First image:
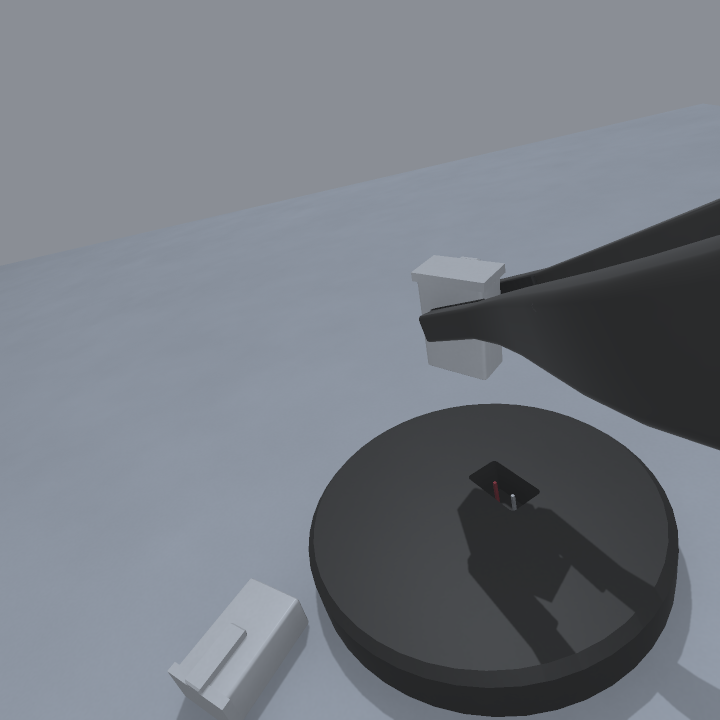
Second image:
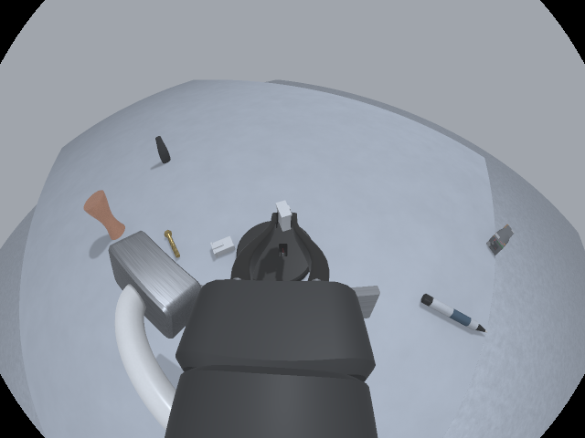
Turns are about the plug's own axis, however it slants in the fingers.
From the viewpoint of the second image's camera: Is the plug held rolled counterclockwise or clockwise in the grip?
counterclockwise

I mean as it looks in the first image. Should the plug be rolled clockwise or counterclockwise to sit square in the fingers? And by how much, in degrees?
clockwise, 21 degrees

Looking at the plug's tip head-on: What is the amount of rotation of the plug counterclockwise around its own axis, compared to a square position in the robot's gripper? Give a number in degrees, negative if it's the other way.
-21
